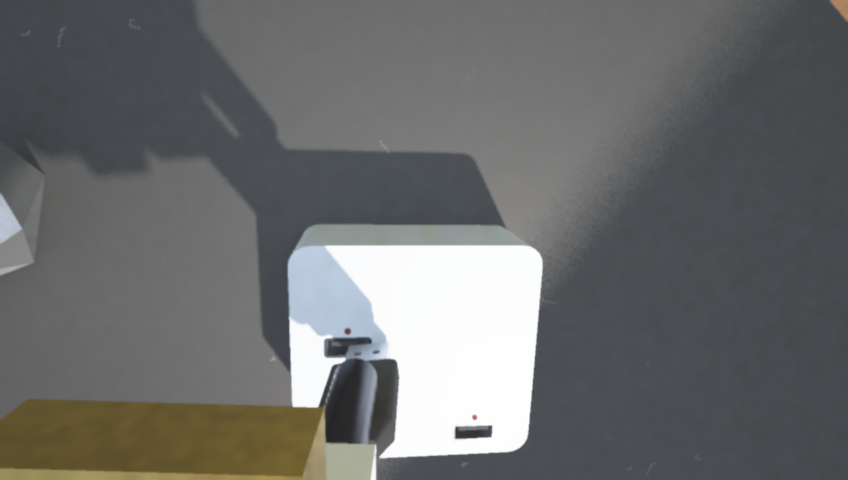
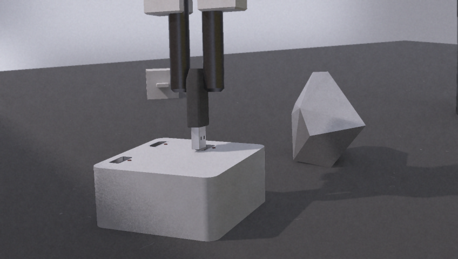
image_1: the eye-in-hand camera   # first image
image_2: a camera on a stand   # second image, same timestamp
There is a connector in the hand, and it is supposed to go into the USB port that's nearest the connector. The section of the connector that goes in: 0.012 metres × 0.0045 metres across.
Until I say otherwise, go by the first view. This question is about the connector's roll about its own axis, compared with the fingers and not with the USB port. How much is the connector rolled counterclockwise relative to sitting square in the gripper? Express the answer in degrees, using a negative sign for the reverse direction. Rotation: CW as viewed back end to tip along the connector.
+8
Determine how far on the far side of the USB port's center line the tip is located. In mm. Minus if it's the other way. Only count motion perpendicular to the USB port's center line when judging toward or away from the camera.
+0.5
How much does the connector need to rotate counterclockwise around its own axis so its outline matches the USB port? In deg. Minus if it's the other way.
-8
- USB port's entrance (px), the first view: (347, 347)
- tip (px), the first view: (370, 350)
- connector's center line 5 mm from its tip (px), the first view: (368, 359)
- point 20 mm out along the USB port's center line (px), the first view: (345, 382)
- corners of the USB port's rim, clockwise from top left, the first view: (326, 340), (369, 339), (369, 354), (326, 355)
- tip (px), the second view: (198, 148)
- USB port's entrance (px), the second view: (205, 147)
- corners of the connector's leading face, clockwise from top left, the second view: (191, 149), (198, 147), (206, 147), (199, 149)
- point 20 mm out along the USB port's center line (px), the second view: (203, 111)
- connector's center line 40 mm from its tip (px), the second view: (196, 74)
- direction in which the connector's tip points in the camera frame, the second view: [0.02, 1.00, 0.07]
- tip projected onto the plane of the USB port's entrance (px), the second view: (199, 149)
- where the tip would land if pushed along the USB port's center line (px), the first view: (370, 349)
